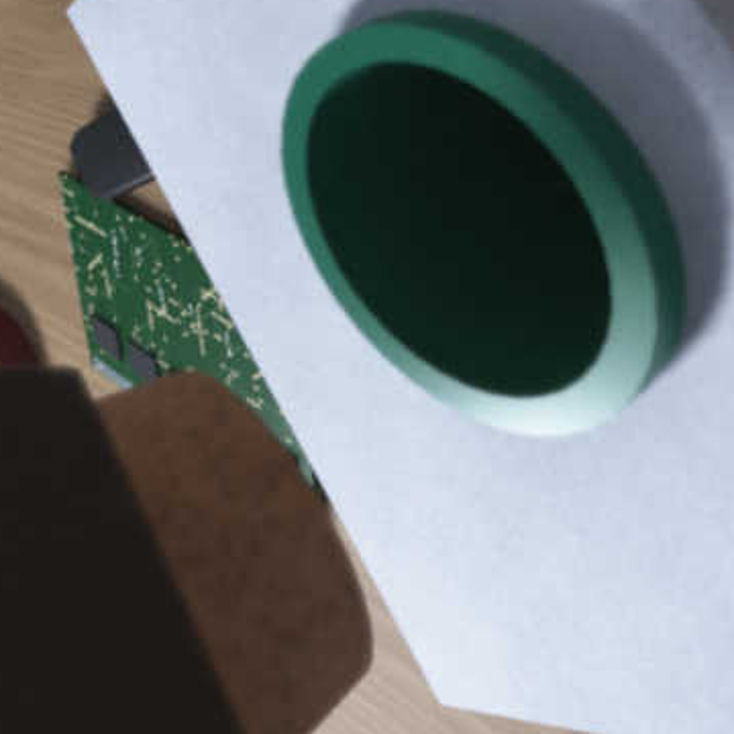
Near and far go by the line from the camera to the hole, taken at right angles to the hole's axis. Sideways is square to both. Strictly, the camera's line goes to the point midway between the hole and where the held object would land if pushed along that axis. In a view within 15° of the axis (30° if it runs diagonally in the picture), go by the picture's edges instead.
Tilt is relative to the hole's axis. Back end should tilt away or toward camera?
toward
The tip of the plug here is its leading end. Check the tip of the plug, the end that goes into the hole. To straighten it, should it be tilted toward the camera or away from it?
Away from it
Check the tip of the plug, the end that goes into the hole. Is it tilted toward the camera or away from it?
Toward the camera
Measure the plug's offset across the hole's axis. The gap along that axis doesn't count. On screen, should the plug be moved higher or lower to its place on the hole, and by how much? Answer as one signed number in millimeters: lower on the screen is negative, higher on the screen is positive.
+11 mm
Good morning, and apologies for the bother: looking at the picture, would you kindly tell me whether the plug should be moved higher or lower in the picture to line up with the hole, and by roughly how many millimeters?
Higher, by 11 mm
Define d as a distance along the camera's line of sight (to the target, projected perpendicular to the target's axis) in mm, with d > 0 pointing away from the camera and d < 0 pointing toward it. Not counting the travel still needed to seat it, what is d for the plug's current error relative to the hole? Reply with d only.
9
